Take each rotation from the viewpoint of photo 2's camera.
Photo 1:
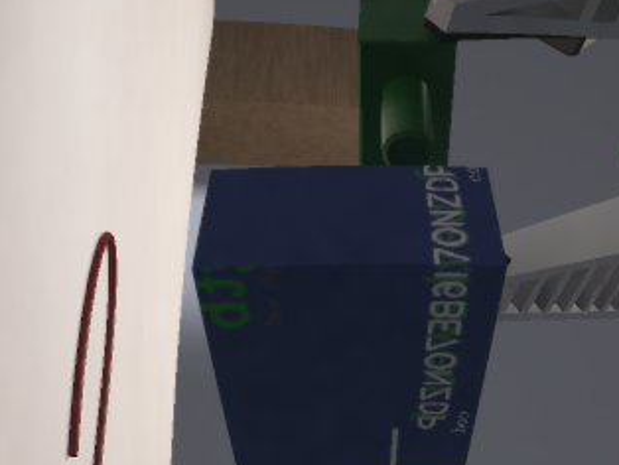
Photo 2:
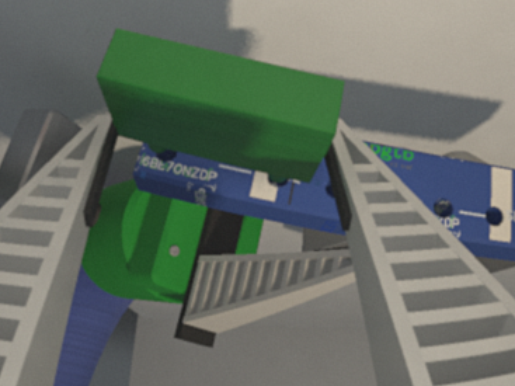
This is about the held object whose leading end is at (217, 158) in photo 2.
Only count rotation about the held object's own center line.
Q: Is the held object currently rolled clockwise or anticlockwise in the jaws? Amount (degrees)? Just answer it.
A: 14° clockwise
